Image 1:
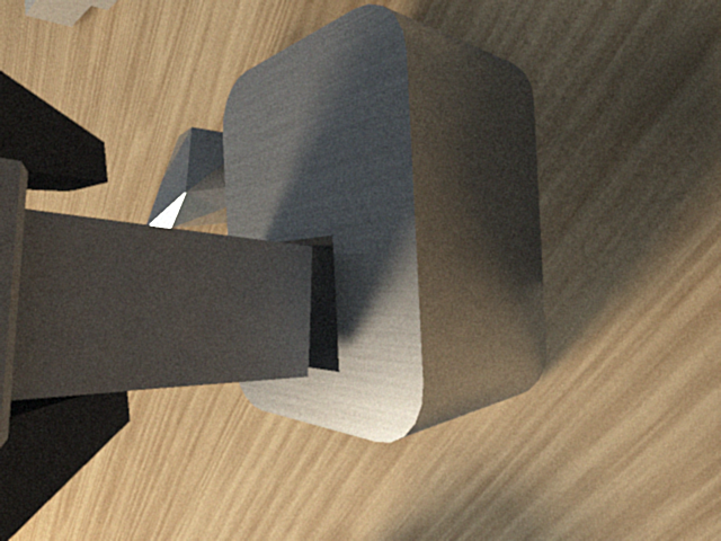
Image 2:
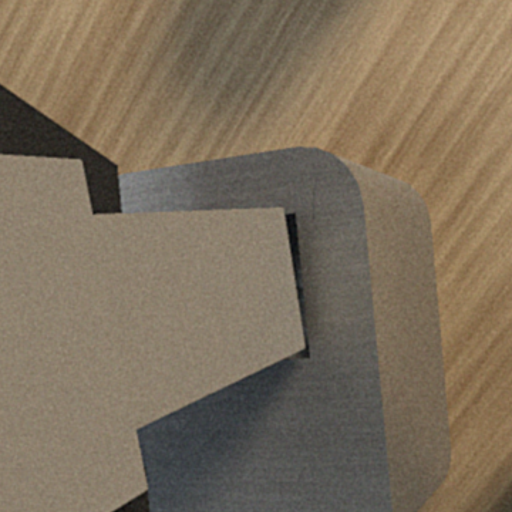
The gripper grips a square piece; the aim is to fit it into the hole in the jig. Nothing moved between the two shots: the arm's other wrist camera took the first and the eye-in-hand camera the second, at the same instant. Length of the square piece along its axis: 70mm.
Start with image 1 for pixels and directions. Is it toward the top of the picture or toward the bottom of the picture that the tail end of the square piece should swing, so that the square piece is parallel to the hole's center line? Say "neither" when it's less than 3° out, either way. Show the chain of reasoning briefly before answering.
Tip at (273, 310)
30 mm back along its center line: (123, 306)
If it were straight, that would be at (123, 325)
The difference has a component of 18.8 px toward the top of the picture
At about 5.95 px/mm, that's 18.8 / 5.95 = 3.2 mm
Its tail end leans asin(3.2 / 30) = 6° that way, so its tip points toward the bottom of the picture
Answer: Down
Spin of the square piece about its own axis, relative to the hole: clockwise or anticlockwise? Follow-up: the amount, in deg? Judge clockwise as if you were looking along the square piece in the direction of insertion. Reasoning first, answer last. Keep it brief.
Across its tip, its midline runs from (270, 370) to (275, 250)
Matched to the hole, that would run from (270, 370) to (275, 250)
So it's rolled about 0°
Answer: 0°
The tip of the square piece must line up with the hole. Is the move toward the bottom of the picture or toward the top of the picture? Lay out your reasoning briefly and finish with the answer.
Tip at (273, 310), hole at (295, 303)
Gap along the axis ≈ 4.5 mm
Pushed straight in, it lands at (290, 308)
Its miss has a component of 5.1 px toward the bottom of the picture
Scale that way ≈ 4.74 px/mm
Offset = 5.1 / 4.74 = 1.1 mm
Answer: Up
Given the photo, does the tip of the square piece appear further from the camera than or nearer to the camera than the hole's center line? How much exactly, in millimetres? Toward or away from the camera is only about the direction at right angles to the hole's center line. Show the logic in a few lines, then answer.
Image 1: tip at (273, 310), hole at (295, 303)
Image 2: tip at (232, 285), hole at (239, 291)
Let g be the gap along the axis, d the offset away from image 1's camera, and s the offset downward in image 1
s ≈ 1.1 mm
In image 1 it looks 4.6 mm out along the axis: 0.81 g + 0.59 d = 4.6
In image 2 it looks 1.0 mm out along the axis: 0.53 g - 0.84 d + 0.08 s = 1.0
Solving: g = 4.4 mm, d = 1.7 mm
Answer: Further, 1.7 mm
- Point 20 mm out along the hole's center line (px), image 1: (207, 311)
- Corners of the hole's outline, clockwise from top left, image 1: (257, 244), (332, 235), (339, 372), (263, 360)
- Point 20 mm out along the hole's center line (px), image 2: (168, 295)
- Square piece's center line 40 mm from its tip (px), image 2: (54, 326)
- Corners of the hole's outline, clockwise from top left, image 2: (170, 228), (295, 212), (310, 358), (186, 365)
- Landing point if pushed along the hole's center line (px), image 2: (246, 284)
